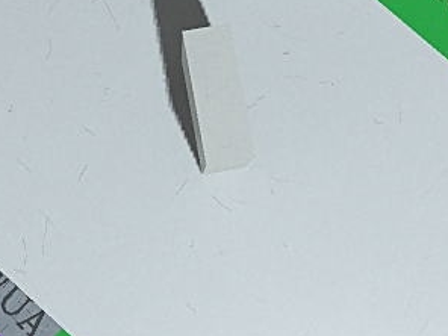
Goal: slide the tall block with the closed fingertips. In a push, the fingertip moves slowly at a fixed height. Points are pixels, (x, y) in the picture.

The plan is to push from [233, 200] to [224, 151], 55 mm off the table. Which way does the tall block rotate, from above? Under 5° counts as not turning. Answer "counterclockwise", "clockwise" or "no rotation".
no rotation
